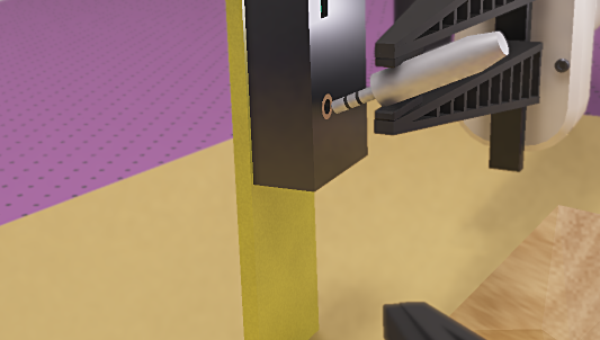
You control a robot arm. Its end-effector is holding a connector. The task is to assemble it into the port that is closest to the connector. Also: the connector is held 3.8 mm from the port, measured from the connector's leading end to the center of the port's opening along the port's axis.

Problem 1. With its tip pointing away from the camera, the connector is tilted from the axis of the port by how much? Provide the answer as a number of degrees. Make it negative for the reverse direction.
+6

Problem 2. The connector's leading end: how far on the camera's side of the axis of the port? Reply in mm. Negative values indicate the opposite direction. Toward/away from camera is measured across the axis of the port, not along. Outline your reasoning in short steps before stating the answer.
Tip at (333, 107), port at (327, 106)
Gap along the axis ≈ 3.8 mm
Pushed straight in, it lands at (320, 107)
Its miss has a component of 6.5 px nearer to the camera
Scale that way ≈ 1.52 px/mm
Offset = 6.5 / 1.52 = 4.3 mm
Answer: +4.3

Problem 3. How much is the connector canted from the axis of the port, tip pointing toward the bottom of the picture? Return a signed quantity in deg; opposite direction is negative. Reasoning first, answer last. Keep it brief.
Tip at (333, 107)
30 mm back along its center line: (436, 68)
If it were straight, that would be at (445, 115)
The difference has a component of 46.0 px toward the top of the picture
At about 4.05 px/mm, that's 46.0 / 4.05 = 11.4 mm
Its back end leans asin(11.4 / 30) = 22° that way, so its tip points toward the bottom of the picture
Answer: +22
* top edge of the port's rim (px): (327, 98)
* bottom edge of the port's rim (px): (326, 114)
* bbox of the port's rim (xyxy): [323, 98, 330, 114]
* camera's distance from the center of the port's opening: 26.2 cm
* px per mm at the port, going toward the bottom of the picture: 3.7
